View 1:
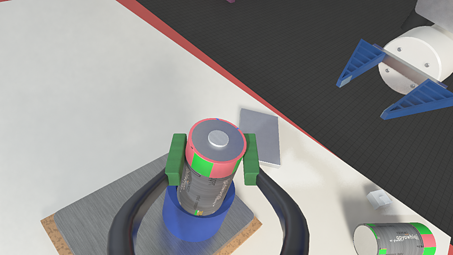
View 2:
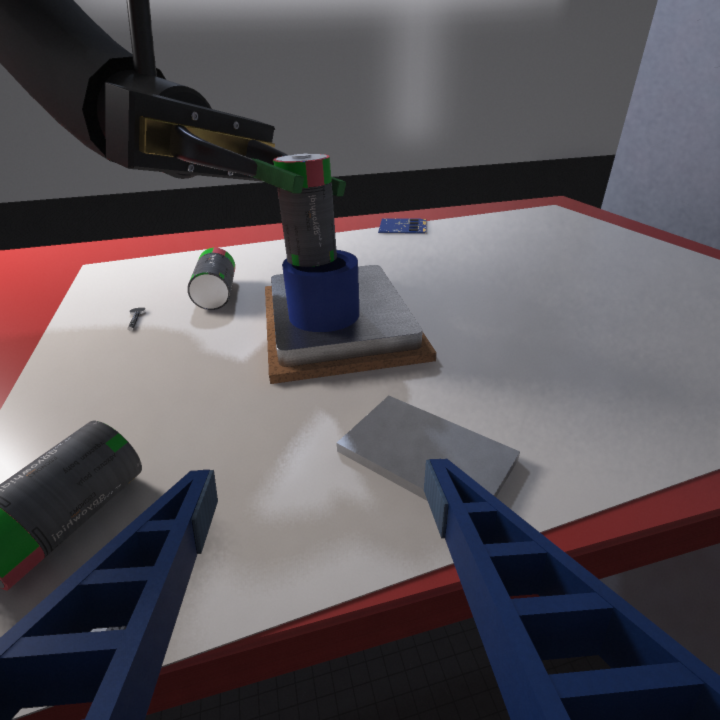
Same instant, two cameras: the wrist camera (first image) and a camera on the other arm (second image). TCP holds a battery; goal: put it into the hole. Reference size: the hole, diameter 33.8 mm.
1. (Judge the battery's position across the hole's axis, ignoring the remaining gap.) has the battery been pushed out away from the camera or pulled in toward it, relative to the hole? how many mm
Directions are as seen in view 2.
pushed out away from the camera, 5.2 mm
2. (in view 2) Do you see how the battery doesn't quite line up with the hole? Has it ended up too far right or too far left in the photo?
It's ended up too far left.
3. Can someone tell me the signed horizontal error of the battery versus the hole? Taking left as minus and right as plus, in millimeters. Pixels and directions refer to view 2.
-5.1 mm
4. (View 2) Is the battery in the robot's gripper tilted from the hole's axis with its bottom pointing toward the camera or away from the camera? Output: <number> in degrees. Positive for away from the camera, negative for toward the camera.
-1
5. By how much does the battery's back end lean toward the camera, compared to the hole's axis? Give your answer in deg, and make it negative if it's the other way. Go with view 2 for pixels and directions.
-1
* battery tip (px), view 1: (200, 194)
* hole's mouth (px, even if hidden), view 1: (202, 186)
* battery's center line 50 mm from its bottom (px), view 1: (214, 151)
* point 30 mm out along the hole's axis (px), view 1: (210, 161)
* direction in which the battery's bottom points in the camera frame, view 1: [-0.22, 0.66, 0.72]
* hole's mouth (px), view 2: (320, 261)
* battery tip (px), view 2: (312, 258)
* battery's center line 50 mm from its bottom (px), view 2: (303, 177)
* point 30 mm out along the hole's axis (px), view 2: (316, 214)
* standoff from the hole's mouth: 0.07 cm
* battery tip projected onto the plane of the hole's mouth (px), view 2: (312, 259)
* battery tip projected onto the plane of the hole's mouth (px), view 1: (200, 194)
